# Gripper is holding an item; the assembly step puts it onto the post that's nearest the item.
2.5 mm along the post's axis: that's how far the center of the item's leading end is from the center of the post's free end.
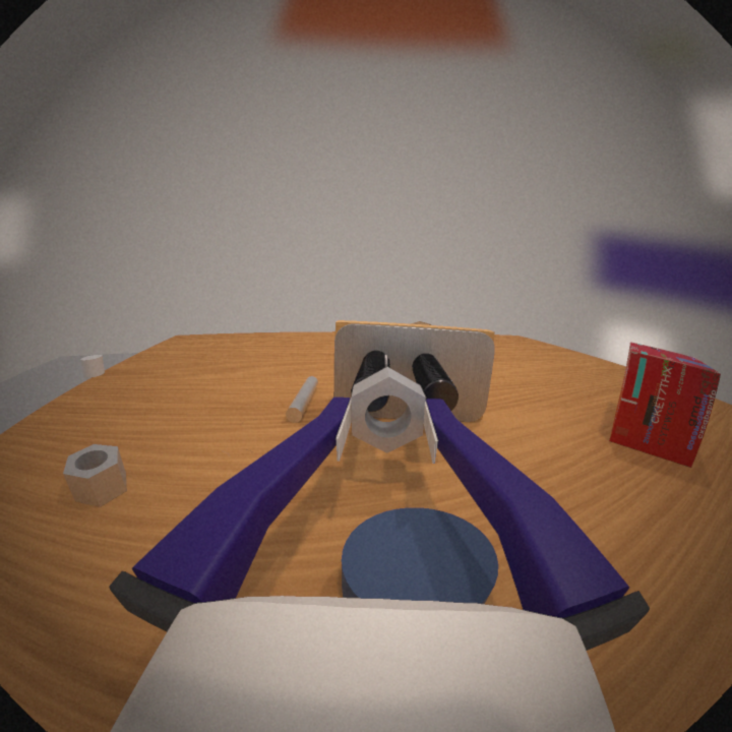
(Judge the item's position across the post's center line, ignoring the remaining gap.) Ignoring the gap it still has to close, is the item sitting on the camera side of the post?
No

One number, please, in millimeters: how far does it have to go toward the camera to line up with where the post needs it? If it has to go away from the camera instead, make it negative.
+2 mm

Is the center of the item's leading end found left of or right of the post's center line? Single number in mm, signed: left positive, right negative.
-9

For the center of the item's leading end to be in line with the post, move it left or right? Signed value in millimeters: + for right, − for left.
-9

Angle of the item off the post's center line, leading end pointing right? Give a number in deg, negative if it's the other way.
-2.8

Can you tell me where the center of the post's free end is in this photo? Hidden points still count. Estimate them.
(370, 394)

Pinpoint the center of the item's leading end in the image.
(386, 403)

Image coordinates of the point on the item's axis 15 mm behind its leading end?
(387, 415)

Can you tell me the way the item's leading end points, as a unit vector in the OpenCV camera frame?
[0.03, -0.24, 0.97]

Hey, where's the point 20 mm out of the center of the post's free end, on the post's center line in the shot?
(367, 410)

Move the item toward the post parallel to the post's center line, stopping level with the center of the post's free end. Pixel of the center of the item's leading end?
(386, 401)

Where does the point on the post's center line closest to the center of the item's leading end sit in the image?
(369, 396)
